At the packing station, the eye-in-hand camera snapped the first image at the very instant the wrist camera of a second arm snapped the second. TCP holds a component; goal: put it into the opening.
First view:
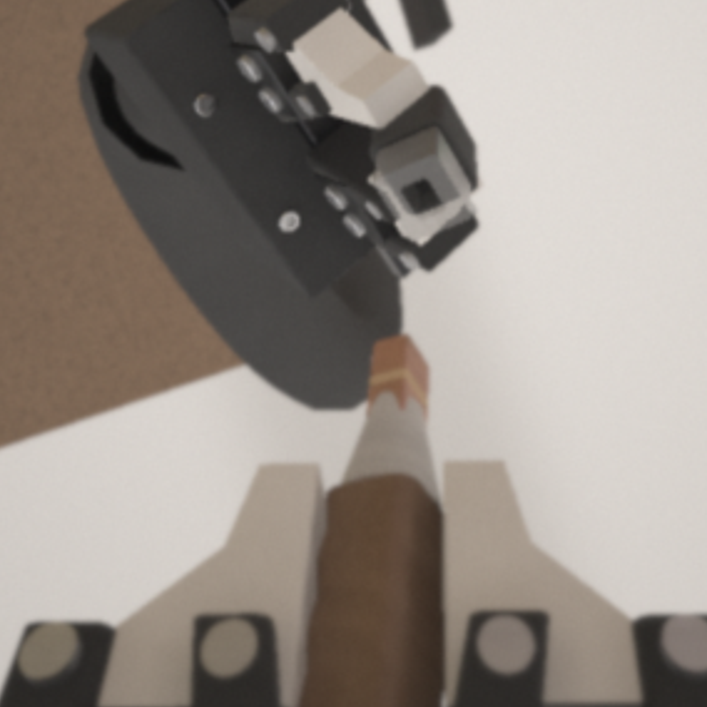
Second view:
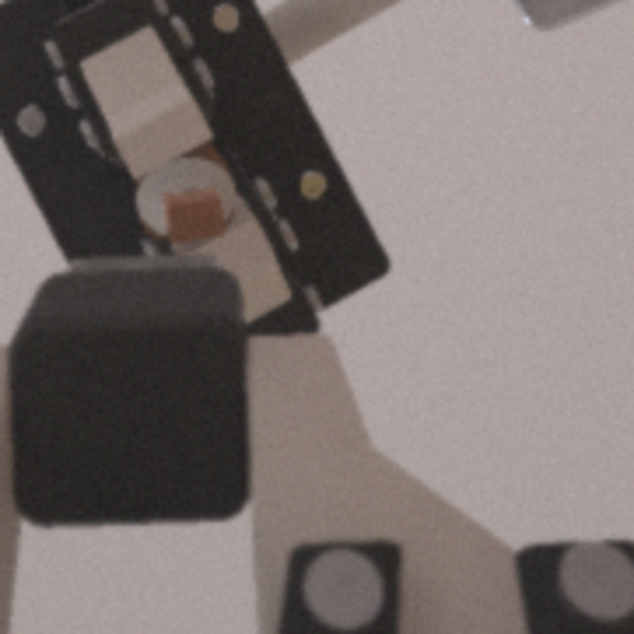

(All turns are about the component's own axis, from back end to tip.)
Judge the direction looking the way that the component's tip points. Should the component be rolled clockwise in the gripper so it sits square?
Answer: Yes
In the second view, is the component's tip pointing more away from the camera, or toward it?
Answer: Toward
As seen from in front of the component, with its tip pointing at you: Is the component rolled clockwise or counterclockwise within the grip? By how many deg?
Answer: Clockwise, 22 degrees
